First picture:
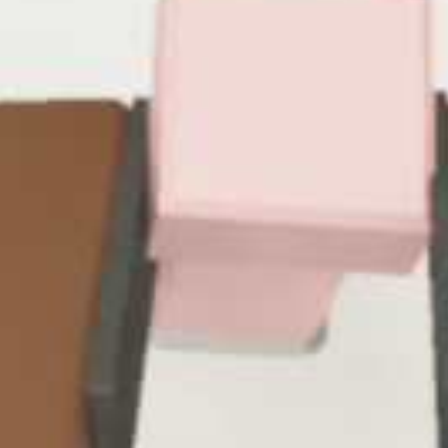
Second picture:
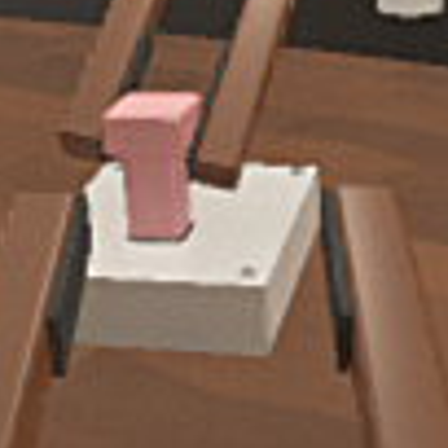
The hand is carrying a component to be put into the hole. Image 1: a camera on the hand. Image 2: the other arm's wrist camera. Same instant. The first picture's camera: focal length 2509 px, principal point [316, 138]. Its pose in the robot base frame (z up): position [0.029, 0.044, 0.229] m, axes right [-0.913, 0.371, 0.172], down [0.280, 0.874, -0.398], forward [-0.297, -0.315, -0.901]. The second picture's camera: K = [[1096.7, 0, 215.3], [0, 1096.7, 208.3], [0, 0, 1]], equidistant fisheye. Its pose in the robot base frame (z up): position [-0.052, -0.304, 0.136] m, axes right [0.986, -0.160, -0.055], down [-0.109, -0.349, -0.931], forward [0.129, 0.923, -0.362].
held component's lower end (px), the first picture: [235, 256]
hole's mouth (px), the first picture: [234, 260]
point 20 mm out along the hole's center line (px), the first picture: [268, 174]
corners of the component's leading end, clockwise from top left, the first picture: [154, 172], [319, 184], [318, 341], [148, 331]
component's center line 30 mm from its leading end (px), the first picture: [289, 121]
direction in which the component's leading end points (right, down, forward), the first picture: [-0.17, 0.40, 0.90]
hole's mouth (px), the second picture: [160, 230]
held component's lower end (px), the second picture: [160, 227]
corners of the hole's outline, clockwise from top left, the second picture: [140, 218], [197, 220], [182, 244], [122, 241]
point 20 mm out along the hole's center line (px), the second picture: [155, 163]
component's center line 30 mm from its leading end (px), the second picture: [152, 124]
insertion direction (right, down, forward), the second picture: [0.06, 0.93, 0.36]
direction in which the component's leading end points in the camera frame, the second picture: [0.05, 0.93, 0.36]
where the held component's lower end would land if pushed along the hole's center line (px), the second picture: [160, 230]
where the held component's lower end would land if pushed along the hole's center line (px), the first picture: [234, 260]
